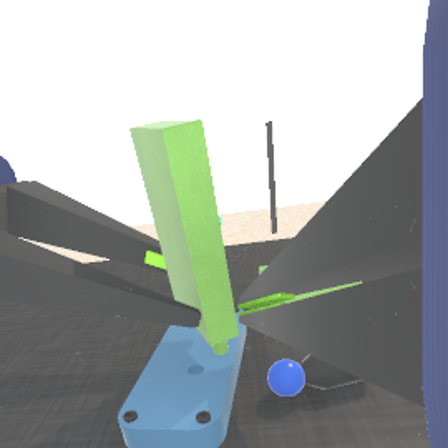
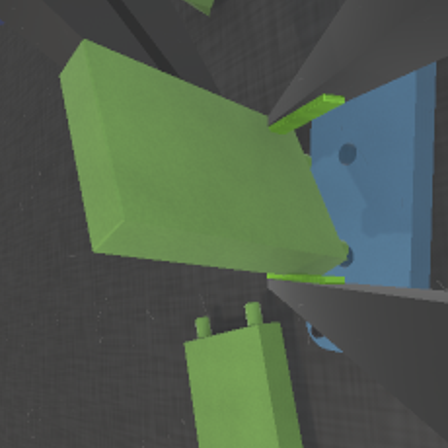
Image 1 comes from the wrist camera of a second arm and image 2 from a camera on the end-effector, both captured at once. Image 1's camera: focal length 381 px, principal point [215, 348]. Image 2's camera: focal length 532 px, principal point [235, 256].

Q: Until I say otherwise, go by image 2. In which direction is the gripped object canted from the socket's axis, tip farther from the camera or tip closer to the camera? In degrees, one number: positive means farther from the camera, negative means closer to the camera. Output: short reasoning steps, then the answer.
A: If it were straight, the gripped object would be seen about 39° from end-on
It's seen about 38° from end-on
Its rear end leans 39 - 38 = 1° closer to the camera, so its tip points farther from the camera
Answer: 1
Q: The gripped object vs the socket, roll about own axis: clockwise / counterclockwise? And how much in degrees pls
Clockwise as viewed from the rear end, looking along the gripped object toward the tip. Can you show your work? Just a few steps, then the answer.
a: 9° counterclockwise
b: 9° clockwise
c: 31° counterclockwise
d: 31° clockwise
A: Across its tip, its midline runs from [316, 210] to [329, 200]
Matched to the socket, that would run from [315, 205] to [330, 205]
So it's rolled about 31° counterclockwise
Answer: c
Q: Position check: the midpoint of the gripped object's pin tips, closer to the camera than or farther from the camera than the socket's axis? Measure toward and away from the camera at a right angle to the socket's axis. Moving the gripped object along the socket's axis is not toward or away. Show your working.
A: Image 2: tip at [323, 205], socket at [345, 205]
Image 1: tip at [207, 334], socket at [203, 350]
Let g be the gap along the axis, d the offset away from image 2's camera, and s the offset downward in image 2
s ≈ 0.8 mm
In image 2 it looks 6.5 mm out along the axis: 0.6 g + 0.8 d = 6.5
In image 1 it looks 6.2 mm out along the axis: 0.87 g - 0.2 d + 0.44 s = 6.2
Solving: g = 7.3 mm, d = 2.6 mm
Answer: farther
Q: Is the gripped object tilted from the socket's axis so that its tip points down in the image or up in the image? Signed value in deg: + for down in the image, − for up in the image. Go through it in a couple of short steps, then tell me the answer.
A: Tip at [323, 205]
50 mm back along its center line: [191, 168]
If it were straight, that would be at [185, 188]
The difference has a component of 20.8 px up in the image
At about 4.38 px/mm, that's 20.8 / 4.38 = 4.7 mm
Its rear end leans asin(4.7 / 50) = 5° that way, so its tip points down in the image
Answer: 5
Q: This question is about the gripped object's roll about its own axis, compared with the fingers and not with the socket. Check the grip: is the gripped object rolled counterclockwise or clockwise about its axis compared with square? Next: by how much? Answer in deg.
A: counterclockwise, 29°
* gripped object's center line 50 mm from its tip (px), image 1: [180, 212]
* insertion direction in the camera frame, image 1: [0.13, 0.86, 0.49]
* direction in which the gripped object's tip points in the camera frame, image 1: [0.18, 0.81, 0.55]
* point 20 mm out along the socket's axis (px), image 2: [301, 199]
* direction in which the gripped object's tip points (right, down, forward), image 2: [0.71, 0.10, 0.69]
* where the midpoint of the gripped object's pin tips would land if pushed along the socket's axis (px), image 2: [338, 207]
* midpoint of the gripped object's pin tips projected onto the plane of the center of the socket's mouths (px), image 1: [209, 349]
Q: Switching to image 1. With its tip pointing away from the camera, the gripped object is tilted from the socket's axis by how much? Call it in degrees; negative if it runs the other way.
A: 4
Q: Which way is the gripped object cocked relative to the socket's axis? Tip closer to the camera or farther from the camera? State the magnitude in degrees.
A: farther, 4°
